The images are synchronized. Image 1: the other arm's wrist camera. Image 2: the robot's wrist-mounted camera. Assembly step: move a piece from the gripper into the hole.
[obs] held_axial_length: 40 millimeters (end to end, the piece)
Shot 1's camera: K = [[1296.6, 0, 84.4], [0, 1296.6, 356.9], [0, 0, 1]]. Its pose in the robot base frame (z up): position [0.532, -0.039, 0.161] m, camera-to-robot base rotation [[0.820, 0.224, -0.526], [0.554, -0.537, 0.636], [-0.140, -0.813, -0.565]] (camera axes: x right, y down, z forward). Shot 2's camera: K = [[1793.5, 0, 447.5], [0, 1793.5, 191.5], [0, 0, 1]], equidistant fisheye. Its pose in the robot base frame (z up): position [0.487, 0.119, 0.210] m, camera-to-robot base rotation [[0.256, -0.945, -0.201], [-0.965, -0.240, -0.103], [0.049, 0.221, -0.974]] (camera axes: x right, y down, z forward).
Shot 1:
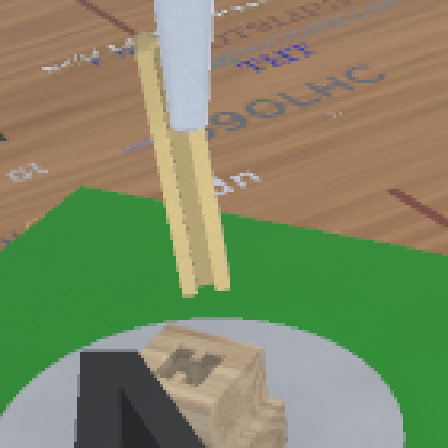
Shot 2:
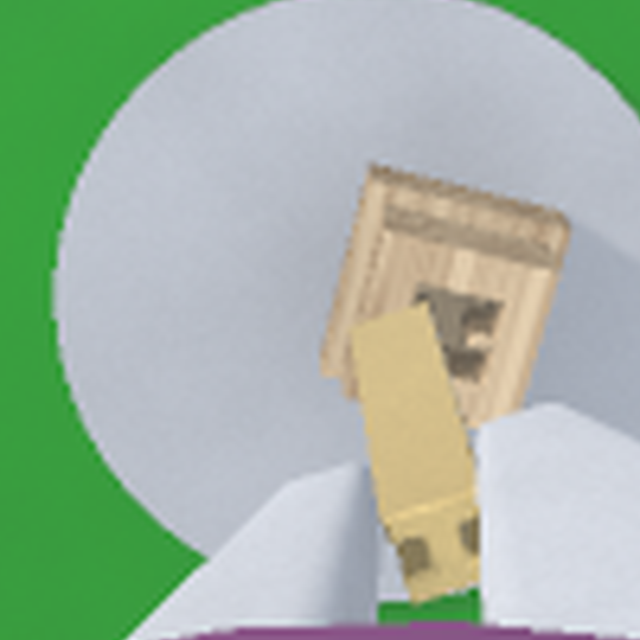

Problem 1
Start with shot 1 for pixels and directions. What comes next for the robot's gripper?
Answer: Tilt the piece's tail end 4 degrees to the right and 2 degrees away from the viewer, pivoting on its tip. Roll it 33 degrees clockwise, as seen from its tail end. Shift the piece 4.2 mm to the left and 4.1 mm toward the viewer. Then guide it straight in.
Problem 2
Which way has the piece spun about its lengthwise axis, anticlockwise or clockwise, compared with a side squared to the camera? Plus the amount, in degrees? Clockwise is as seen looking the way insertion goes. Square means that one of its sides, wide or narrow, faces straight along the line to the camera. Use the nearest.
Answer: Can't tell exactly from this view: somewhere between 22 degrees clockwise and 6 degrees anticlockwise. I'd look again from closer, or from another side.
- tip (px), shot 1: (206, 281)
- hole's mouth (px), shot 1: (187, 364)
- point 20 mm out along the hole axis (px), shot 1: (174, 253)
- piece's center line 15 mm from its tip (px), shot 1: (190, 197)
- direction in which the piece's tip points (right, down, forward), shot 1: [0.20, 0.78, 0.59]
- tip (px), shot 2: (399, 348)
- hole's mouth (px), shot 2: (450, 336)
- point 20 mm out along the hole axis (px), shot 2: (462, 405)
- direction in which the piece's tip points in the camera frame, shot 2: [-0.11, -0.27, 0.96]
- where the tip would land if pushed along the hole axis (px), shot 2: (396, 310)
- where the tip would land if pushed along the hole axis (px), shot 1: (212, 346)
